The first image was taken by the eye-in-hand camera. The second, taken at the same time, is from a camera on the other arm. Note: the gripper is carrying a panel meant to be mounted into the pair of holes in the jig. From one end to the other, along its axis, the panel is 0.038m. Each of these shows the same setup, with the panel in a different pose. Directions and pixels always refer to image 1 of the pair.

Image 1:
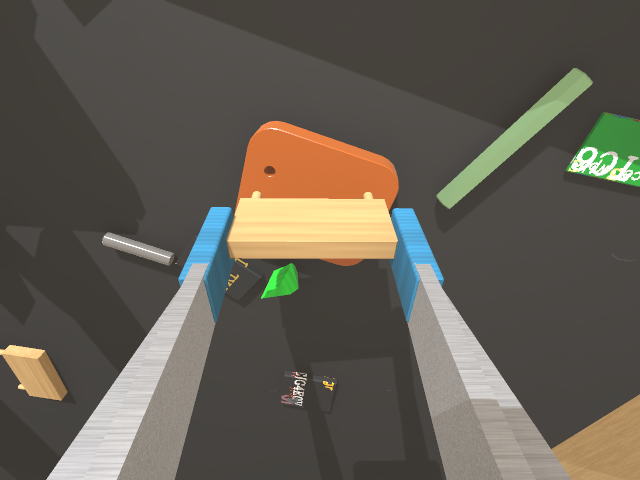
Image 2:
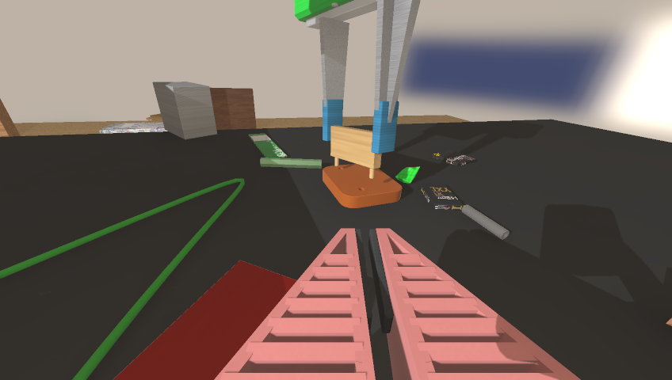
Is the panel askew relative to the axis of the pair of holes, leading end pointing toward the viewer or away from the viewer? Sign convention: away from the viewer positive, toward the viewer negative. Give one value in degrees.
-1
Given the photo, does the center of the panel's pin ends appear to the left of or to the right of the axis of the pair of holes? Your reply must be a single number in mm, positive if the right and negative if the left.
-2.8
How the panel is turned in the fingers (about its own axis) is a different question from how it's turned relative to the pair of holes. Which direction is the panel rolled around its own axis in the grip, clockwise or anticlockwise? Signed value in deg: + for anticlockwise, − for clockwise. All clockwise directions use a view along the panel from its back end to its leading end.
0
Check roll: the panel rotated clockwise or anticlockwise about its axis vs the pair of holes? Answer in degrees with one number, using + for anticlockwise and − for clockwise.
16

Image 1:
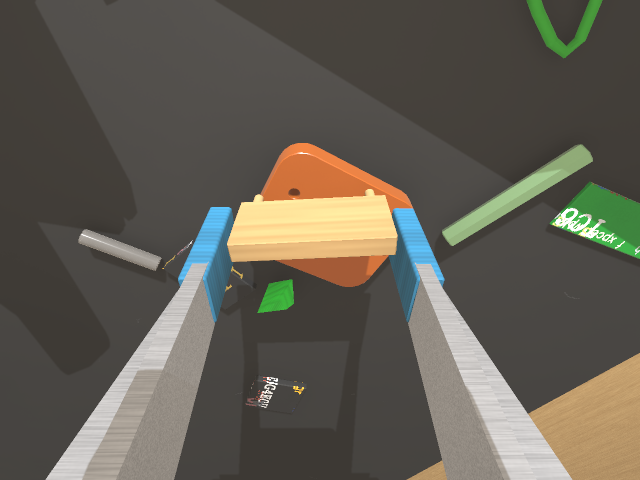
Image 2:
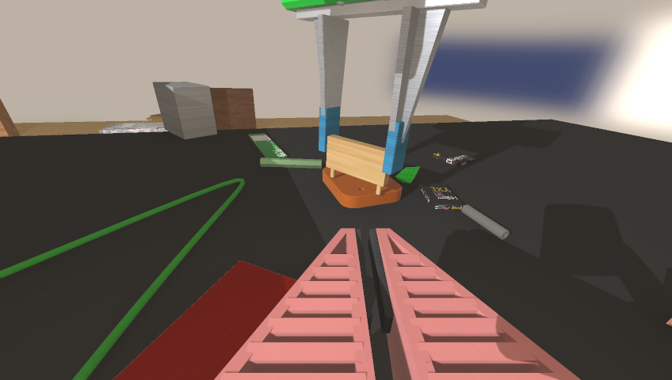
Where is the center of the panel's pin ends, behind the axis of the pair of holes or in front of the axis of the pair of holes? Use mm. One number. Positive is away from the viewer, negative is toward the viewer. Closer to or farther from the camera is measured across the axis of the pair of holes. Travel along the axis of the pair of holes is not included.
-11.7
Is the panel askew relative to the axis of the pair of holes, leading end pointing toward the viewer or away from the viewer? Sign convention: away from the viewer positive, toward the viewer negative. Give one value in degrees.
0
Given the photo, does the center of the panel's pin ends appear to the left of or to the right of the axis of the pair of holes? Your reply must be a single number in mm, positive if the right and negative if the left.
-11.5
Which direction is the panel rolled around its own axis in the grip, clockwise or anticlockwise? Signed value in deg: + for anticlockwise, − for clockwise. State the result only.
4
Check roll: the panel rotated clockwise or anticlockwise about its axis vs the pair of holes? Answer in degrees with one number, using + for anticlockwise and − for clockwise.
32

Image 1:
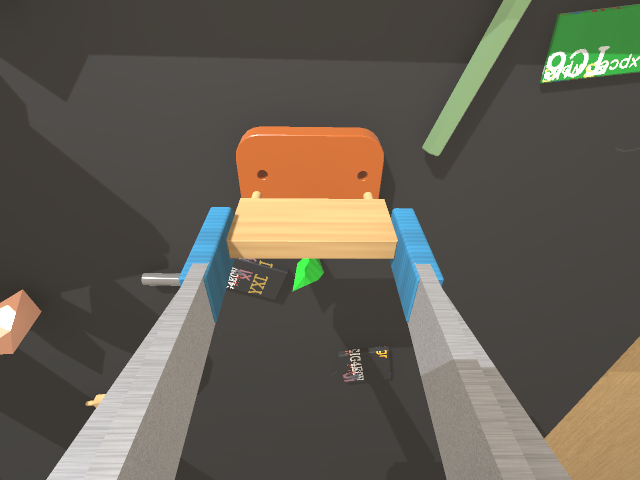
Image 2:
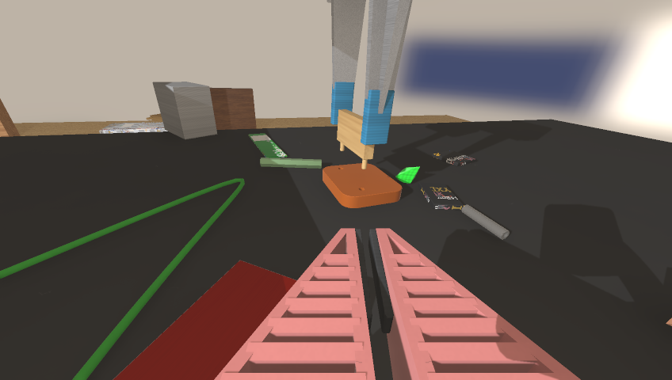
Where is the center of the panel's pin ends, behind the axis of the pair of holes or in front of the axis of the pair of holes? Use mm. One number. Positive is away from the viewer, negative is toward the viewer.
0.0
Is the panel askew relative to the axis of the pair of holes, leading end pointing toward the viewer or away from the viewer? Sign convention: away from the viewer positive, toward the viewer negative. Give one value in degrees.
0
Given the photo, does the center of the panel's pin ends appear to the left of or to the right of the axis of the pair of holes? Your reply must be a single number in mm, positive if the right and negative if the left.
0.0
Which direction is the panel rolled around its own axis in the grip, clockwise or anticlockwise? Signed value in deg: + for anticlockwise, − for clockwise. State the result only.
0
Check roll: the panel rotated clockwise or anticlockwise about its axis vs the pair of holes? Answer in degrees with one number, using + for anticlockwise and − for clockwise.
0

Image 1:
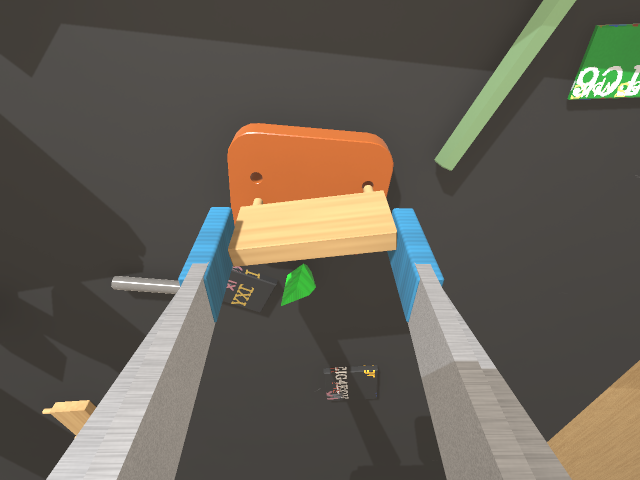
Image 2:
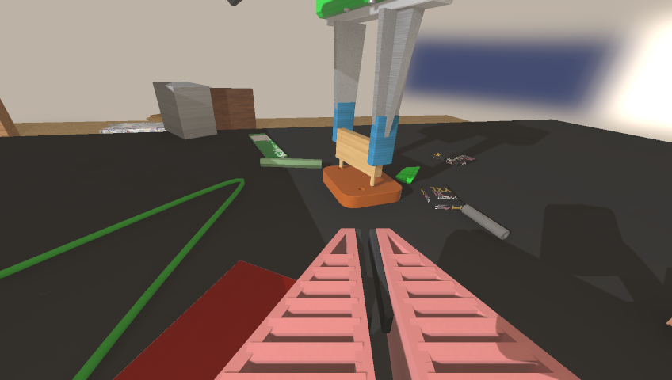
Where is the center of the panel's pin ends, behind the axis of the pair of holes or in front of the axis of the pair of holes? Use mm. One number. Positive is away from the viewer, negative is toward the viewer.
5.3
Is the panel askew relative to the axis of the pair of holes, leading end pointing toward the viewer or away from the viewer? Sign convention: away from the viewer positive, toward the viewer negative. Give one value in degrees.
0
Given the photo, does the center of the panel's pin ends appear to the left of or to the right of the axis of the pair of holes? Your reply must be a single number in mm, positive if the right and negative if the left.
0.0
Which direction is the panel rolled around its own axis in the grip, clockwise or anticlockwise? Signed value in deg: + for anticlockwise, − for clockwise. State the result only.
8
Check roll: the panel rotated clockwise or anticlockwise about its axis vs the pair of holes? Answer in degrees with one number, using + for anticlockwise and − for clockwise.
12
